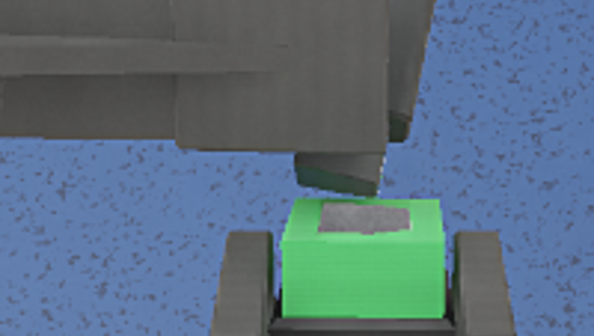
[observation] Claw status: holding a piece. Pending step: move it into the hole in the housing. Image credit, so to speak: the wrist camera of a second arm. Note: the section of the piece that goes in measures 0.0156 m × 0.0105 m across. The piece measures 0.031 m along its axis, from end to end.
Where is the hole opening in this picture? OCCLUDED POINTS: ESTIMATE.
(365, 218)
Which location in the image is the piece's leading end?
(336, 183)
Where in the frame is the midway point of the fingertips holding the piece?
(389, 21)
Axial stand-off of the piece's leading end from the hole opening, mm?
3.6 mm
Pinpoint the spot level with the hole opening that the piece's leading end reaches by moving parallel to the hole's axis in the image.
(336, 211)
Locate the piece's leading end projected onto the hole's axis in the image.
(365, 190)
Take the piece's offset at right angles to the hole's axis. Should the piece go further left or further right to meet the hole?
right
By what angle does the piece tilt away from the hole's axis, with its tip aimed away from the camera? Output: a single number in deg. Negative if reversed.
-20
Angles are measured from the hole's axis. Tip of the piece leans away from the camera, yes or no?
No
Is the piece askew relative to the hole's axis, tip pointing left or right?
Left
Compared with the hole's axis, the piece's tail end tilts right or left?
Right
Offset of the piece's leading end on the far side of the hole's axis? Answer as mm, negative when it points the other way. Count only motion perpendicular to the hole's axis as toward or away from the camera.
3.7
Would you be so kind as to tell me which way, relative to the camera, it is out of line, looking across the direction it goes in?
Away from the camera
